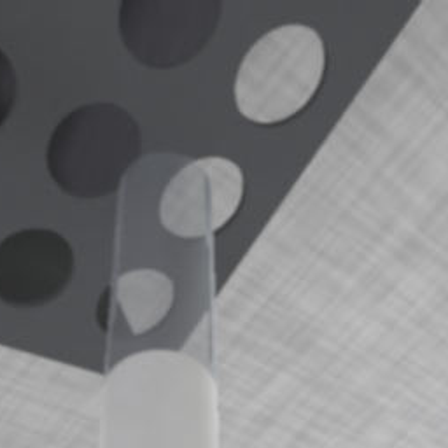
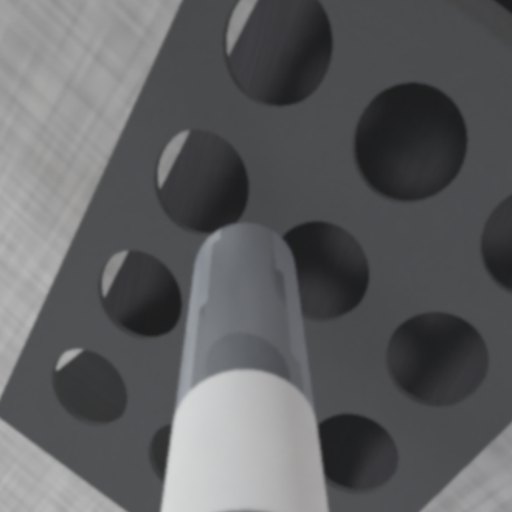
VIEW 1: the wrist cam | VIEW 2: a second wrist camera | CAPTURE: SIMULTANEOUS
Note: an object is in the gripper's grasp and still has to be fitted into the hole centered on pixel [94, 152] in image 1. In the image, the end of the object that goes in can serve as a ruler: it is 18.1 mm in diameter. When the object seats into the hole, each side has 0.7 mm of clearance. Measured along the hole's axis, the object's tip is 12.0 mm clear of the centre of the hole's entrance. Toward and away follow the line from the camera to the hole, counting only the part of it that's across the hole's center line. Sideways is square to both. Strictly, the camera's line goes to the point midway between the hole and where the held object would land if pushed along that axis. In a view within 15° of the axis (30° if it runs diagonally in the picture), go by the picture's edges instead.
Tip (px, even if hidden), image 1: (165, 193)
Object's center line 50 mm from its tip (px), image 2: (244, 405)
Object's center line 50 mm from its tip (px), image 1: (160, 364)
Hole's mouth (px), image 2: (318, 273)
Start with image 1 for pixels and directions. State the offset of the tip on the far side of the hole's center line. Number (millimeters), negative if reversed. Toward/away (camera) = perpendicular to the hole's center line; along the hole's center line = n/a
+8
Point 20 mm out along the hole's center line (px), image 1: (125, 211)
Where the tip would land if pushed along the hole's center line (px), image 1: (146, 159)
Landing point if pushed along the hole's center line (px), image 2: (265, 251)
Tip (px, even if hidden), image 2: (244, 271)
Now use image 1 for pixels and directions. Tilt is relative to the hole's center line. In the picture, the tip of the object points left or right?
right
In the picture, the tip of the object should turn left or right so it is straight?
left
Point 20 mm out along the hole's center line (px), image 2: (287, 310)
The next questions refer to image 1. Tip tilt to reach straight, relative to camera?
10.5° toward the camera.
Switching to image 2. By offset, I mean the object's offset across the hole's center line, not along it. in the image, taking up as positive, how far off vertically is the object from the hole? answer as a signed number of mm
+3 mm
